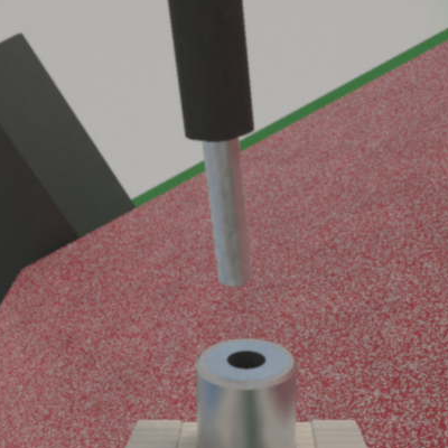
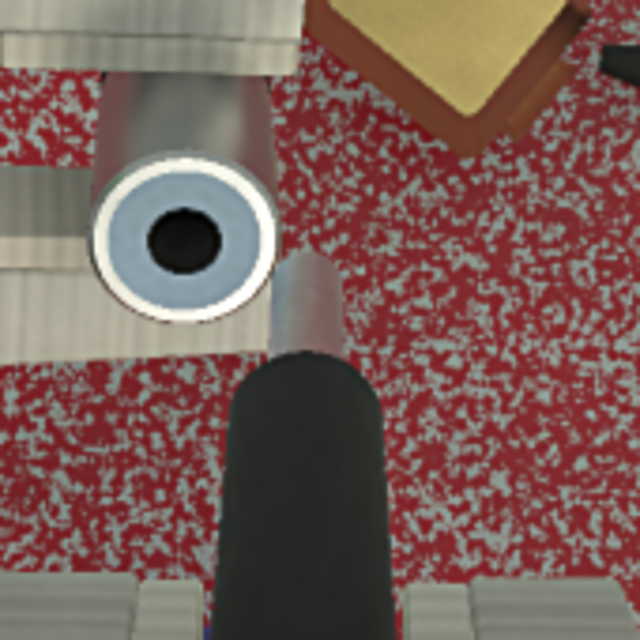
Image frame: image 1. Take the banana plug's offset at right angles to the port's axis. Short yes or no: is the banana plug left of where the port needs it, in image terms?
Yes
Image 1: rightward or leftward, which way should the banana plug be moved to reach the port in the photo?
rightward
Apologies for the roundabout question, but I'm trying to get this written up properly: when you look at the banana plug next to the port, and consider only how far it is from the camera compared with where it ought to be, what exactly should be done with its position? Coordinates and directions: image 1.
Move it closer to the camera
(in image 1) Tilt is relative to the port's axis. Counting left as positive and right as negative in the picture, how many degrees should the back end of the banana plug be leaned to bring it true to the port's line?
-5°
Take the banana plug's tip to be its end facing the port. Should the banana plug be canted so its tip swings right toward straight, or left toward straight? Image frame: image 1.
Left
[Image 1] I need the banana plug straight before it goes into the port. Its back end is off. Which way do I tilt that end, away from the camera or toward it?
Away from the camera.
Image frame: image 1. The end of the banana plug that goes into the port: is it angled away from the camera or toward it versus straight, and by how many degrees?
Away from the camera, 3°
